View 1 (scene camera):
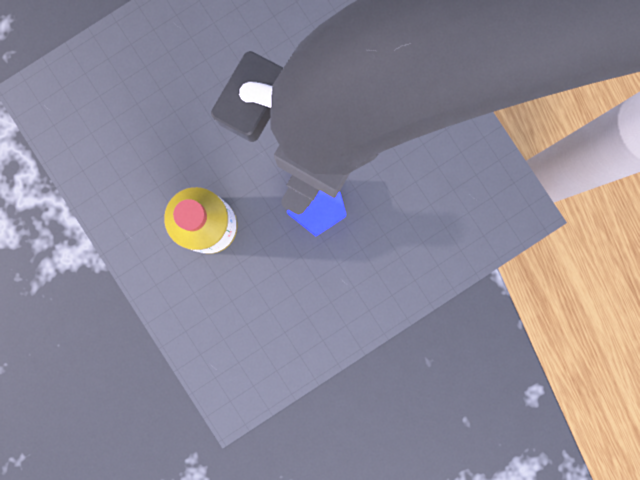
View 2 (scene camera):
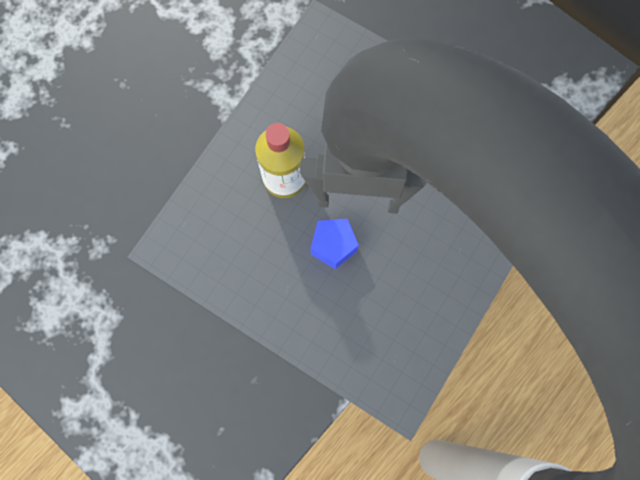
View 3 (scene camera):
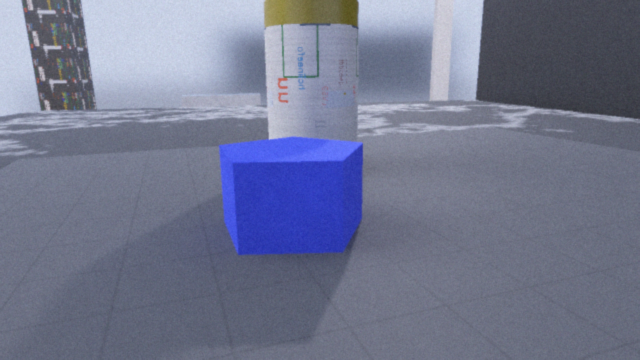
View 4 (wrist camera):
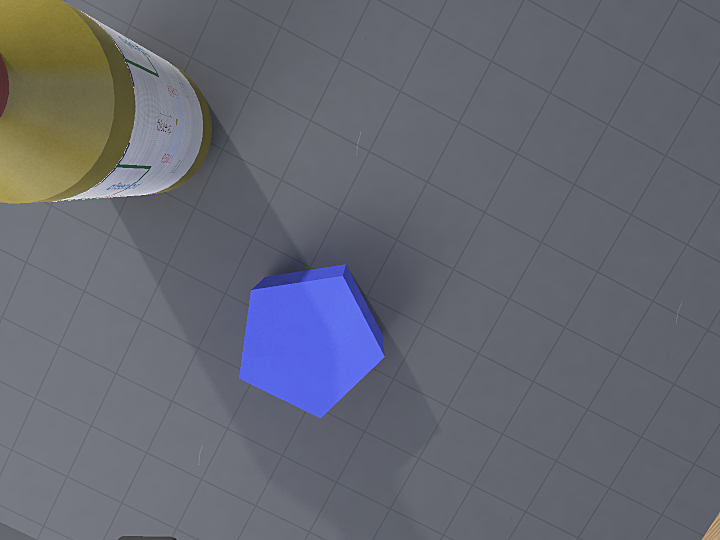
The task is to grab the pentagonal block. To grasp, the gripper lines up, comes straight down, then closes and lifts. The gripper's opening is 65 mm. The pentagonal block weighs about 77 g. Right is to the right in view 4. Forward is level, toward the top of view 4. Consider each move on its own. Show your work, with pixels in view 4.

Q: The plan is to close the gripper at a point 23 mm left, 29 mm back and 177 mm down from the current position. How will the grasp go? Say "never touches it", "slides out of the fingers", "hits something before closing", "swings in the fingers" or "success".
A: Open fingertips: (249, 383) and (388, 385)
Their height above the table: 6 mm
Way in: clear.
The fingers overlap it by 28 mm from their tips.
They meet a corner or a slope.
That's too steep for friction to hold.
Answer: slides out of the fingers

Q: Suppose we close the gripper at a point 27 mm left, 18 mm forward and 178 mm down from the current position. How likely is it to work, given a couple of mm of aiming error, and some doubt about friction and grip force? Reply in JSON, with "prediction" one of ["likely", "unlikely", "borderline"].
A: Open fingertips: (239, 284) and (381, 285)
Their height above the table: 5 mm
Way in: clear.
The fingers overlap it by 29 mm from their tips.
Width at the pads: 44 mm
Once gripped, the pads press on it about 20° from head-on.
Weight: about 77 g
Center of mass: (311, 334), 21 mm horizontally from the middle of where it's gripped
The pads can hold that.
Answer: {"prediction": "likely"}

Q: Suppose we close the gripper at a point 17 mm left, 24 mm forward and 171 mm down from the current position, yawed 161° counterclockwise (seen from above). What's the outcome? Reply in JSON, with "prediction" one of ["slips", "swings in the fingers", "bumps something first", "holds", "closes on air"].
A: Open fingertips: (261, 251) and (399, 299)
Their height above the table: 11 mm
Way in: clear.
The fingers overlap it by 23 mm from their tips.
They meet a corner or a slope.
That's too steep for friction to hold.
Answer: {"prediction": "slips"}
